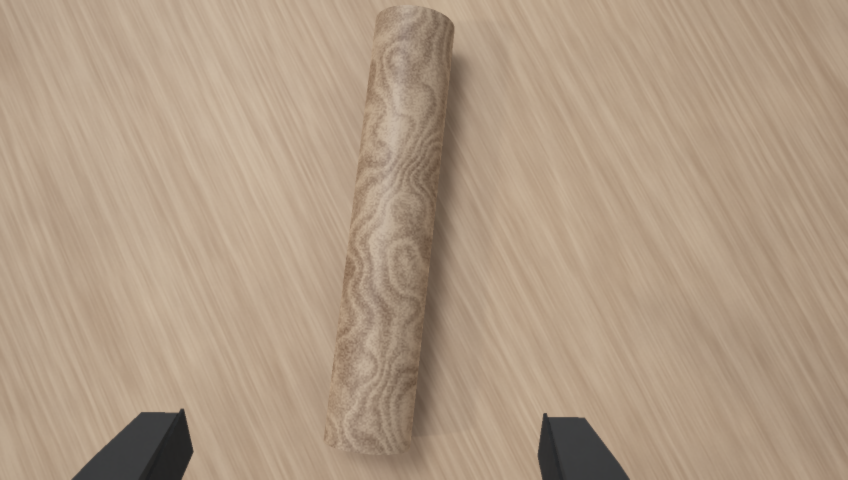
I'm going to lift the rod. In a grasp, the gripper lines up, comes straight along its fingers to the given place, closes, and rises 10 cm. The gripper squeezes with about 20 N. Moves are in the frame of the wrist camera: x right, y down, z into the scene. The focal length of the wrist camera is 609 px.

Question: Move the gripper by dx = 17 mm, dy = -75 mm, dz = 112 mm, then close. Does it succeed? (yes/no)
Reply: yes

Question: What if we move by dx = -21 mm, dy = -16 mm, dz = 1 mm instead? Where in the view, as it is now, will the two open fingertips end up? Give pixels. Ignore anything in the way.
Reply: [88, 352] and [436, 357]

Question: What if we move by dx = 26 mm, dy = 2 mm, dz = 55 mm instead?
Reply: [347, 380] and [591, 383]
